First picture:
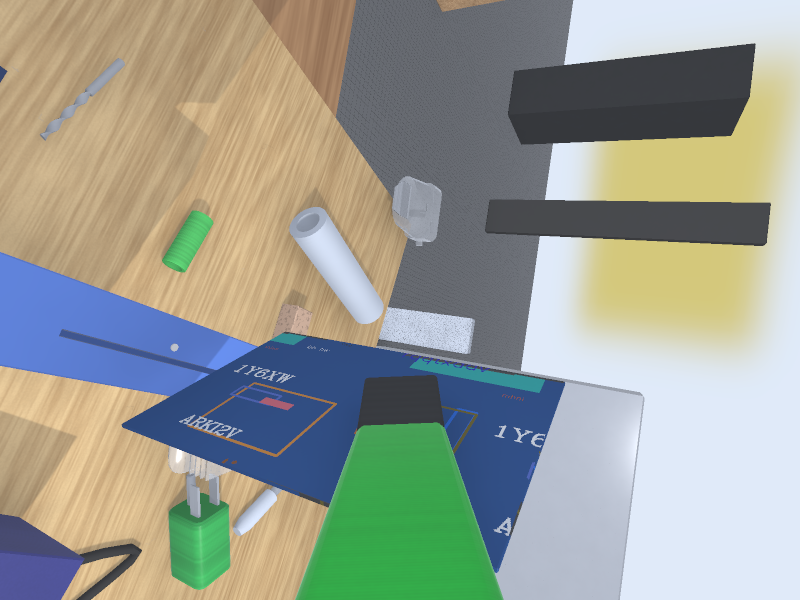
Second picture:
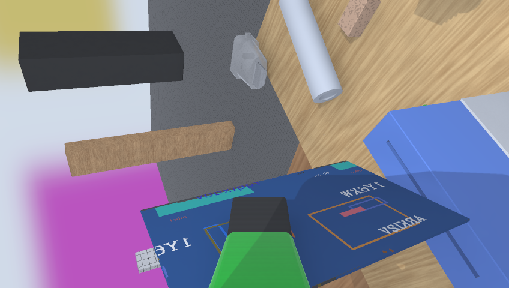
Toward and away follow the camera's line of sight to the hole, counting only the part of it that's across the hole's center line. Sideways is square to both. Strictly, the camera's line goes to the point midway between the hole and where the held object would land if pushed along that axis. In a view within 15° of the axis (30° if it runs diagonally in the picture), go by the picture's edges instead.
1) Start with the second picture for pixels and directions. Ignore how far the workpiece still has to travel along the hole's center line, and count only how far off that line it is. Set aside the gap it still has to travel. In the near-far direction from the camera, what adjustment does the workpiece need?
Move it nearer the camera.
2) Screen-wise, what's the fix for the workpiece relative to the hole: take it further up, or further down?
Take it further down on the screen.
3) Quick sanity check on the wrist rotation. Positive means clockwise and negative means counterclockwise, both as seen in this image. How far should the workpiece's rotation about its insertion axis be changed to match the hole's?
38.7°
